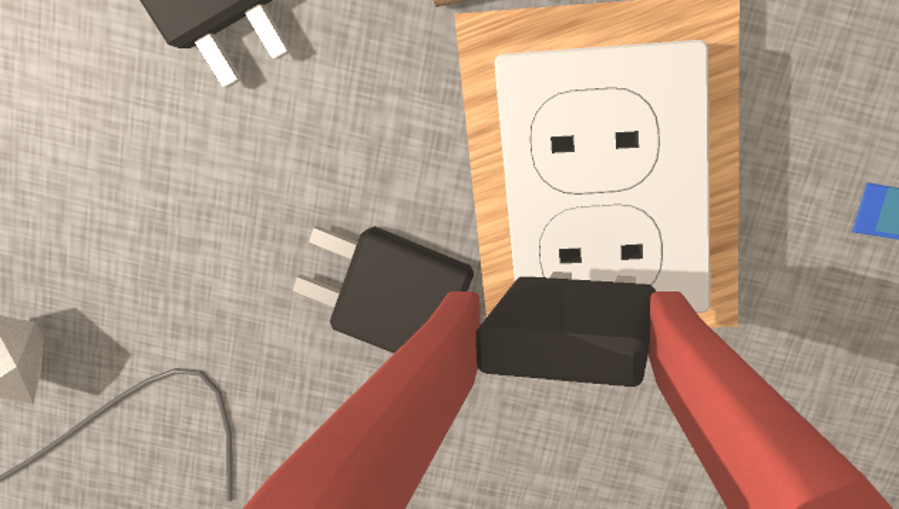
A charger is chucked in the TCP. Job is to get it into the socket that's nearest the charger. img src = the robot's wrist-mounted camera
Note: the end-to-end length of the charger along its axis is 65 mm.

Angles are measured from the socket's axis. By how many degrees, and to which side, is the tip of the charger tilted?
10° to the right
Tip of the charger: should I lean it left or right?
Left.
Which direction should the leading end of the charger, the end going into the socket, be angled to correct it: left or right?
left
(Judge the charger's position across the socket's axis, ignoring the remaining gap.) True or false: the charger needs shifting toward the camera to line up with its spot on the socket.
True
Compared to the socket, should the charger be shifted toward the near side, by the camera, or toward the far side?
Toward the near side, 4.6 mm.
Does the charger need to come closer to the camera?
Yes.
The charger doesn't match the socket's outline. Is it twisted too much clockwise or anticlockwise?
clockwise
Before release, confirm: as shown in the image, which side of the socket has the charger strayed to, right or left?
Left
